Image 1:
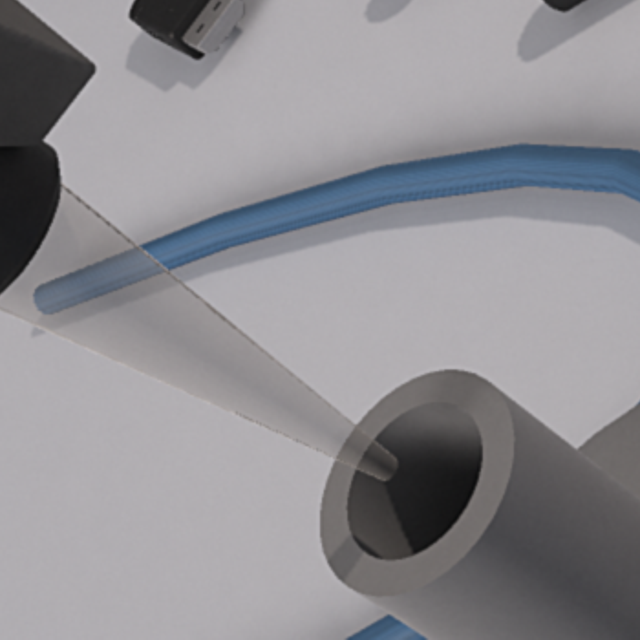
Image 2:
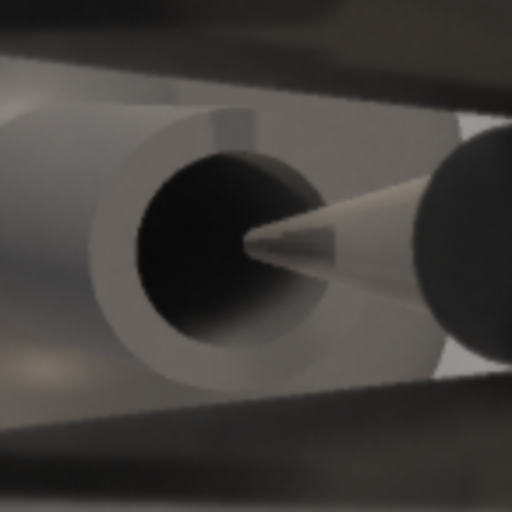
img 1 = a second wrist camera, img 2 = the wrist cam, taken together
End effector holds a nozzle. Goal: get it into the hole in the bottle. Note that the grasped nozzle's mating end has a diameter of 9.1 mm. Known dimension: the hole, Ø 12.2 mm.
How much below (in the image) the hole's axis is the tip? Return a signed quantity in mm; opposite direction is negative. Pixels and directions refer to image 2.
-0.6
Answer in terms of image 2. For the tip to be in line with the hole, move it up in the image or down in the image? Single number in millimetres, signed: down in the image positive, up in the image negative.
0.6
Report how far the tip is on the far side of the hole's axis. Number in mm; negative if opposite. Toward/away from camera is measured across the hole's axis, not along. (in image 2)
0.4
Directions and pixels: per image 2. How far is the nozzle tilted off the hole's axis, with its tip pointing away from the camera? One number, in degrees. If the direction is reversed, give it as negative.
-1.2
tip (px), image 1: (388, 468)
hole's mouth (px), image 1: (412, 479)
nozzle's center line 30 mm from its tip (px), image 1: (53, 261)
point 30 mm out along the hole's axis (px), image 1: (103, 259)
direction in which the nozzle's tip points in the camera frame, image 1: [0.76, 0.51, 0.40]
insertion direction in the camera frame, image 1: [0.71, 0.55, 0.44]
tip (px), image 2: (257, 243)
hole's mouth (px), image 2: (238, 250)
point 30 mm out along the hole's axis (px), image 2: (442, 287)
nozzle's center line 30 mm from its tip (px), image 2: (486, 244)
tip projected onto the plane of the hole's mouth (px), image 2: (247, 241)
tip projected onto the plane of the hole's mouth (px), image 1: (405, 480)
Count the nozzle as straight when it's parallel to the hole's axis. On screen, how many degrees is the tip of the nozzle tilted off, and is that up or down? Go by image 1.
2.9°, up
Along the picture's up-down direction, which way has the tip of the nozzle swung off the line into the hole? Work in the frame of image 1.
Upward
